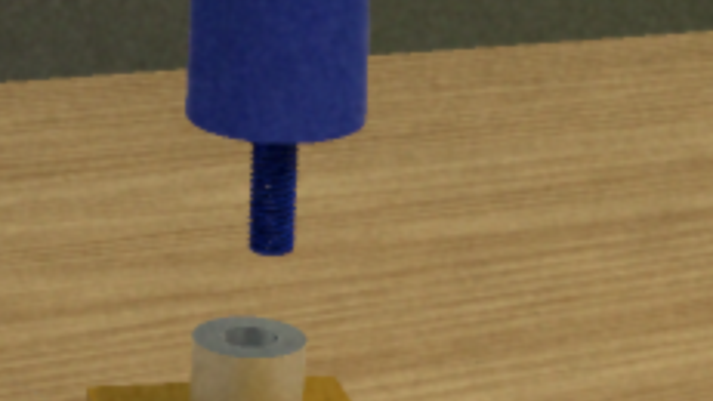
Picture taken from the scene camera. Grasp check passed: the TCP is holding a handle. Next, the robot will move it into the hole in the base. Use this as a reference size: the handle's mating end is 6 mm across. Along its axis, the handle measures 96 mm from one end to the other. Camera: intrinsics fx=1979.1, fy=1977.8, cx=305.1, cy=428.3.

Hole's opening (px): (249, 336)
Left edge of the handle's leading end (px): (248, 247)
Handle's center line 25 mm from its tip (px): (278, 55)
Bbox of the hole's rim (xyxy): [221, 326, 277, 347]
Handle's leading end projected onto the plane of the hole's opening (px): (266, 333)

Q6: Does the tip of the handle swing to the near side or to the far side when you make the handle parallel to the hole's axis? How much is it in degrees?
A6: Near side, 3 degrees

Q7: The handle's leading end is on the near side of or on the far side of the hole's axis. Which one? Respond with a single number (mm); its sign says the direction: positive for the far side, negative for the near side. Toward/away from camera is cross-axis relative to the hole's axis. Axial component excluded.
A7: 2

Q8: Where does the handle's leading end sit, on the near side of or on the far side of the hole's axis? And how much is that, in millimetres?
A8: Far side, 2 mm
